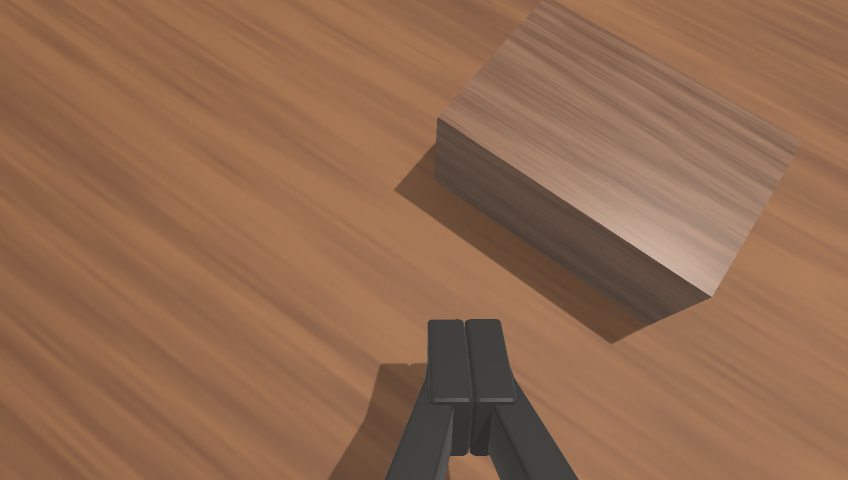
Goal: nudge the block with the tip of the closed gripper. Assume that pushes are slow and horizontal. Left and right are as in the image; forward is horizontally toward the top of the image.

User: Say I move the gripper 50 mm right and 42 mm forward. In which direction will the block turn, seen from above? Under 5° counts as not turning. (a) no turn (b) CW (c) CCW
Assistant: c

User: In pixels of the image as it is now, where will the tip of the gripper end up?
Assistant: (646, 185)

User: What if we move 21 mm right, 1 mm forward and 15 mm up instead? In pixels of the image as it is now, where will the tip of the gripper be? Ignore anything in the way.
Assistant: (568, 332)

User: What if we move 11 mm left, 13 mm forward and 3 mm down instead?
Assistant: (417, 294)
